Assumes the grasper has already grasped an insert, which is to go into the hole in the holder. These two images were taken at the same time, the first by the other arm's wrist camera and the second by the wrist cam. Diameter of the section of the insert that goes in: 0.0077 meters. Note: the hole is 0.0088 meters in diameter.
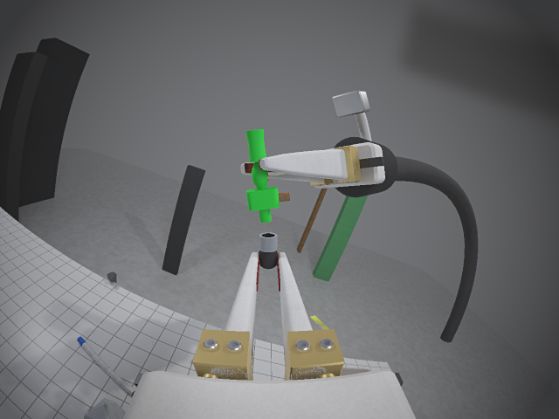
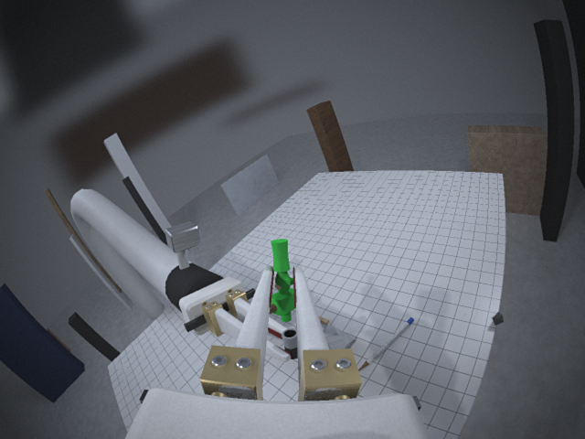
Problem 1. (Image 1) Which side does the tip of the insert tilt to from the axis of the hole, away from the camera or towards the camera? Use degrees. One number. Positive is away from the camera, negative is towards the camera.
1
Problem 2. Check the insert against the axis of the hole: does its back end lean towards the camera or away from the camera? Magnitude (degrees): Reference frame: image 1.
towards, 1°
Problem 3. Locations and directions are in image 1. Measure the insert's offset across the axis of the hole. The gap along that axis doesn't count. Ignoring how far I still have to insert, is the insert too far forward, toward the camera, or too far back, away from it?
It's too far forward.
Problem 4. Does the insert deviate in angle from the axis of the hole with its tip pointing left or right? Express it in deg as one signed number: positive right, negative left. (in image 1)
7
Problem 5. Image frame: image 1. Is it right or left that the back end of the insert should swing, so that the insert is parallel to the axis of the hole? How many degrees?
right, 7°
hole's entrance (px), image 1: (268, 235)
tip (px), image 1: (265, 221)
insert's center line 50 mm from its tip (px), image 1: (256, 146)
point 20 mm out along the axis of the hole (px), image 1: (268, 207)
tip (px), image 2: (286, 319)
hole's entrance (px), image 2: (289, 333)
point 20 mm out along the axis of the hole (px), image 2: (286, 312)
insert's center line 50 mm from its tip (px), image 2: (280, 255)
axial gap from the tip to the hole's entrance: 11.1 mm
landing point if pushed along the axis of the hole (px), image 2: (288, 330)
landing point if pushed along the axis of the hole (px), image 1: (265, 236)
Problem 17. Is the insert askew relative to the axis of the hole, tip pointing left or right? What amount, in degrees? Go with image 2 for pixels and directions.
left, 5°
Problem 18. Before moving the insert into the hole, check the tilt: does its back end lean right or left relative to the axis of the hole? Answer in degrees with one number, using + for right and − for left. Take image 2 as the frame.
5
